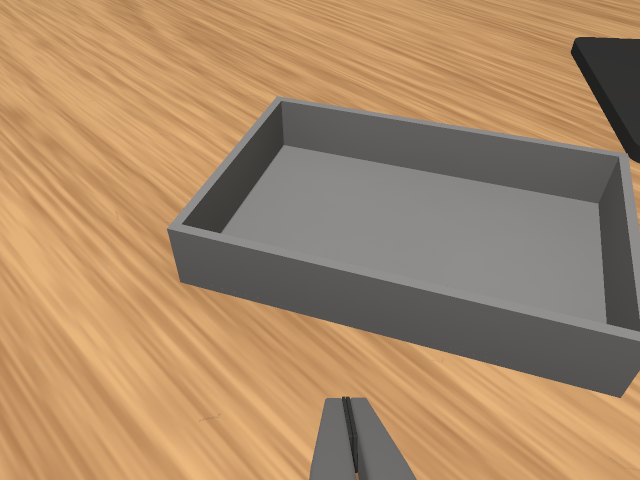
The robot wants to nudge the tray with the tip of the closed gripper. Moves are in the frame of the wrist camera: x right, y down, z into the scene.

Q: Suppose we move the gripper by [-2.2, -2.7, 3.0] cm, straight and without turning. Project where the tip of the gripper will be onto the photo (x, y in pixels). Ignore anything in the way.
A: [280, 308]

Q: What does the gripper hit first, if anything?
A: Nothing
